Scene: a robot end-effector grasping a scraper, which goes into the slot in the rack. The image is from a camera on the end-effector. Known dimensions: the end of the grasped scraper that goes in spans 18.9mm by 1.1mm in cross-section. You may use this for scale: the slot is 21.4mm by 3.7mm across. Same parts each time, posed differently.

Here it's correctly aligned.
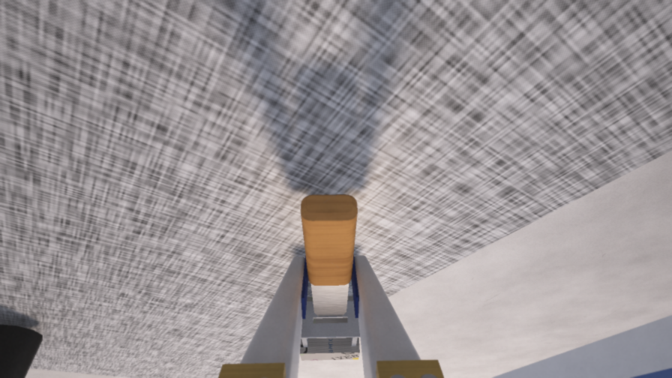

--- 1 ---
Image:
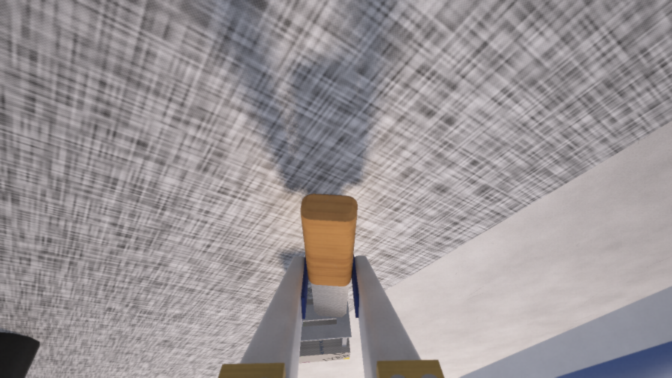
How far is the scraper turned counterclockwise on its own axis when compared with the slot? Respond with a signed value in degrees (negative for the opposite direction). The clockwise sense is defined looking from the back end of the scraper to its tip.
-9

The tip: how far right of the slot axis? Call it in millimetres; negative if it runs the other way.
6.7

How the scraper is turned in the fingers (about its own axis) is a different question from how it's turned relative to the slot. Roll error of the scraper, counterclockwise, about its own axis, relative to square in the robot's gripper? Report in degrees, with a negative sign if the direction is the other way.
-5

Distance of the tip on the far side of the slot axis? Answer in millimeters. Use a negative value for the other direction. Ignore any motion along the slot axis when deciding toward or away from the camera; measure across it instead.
-0.6

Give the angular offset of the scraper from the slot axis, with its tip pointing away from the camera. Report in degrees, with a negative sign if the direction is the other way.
0

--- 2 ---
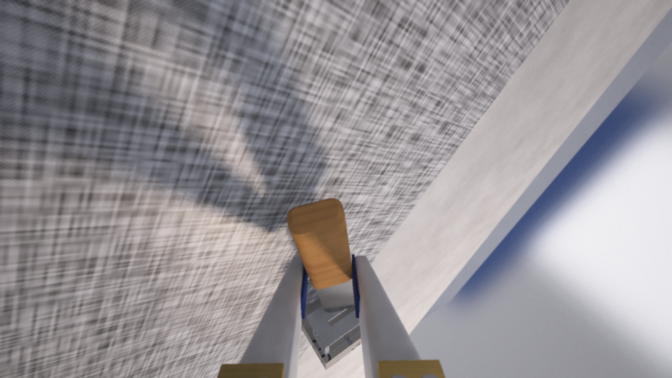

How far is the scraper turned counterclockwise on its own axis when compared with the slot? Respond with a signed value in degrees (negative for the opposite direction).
-21

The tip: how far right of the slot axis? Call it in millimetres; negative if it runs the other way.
-2.0

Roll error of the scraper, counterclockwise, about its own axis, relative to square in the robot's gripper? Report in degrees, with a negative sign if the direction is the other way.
13

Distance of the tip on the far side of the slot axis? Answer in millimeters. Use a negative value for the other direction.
1.0

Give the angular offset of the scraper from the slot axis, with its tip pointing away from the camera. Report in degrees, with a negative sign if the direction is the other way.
4

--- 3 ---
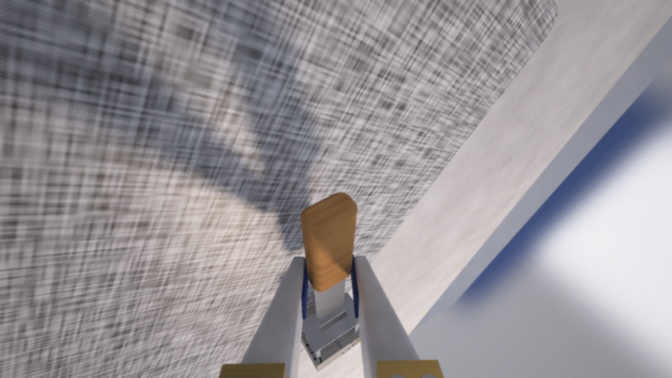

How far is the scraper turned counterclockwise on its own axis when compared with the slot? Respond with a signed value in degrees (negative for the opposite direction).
0

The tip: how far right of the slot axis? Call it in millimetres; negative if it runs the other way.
-2.4

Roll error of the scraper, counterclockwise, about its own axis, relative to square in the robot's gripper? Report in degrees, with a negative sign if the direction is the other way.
32

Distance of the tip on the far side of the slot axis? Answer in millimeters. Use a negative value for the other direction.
-3.4

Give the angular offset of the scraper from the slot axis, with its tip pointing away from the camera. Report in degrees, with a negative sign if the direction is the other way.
2
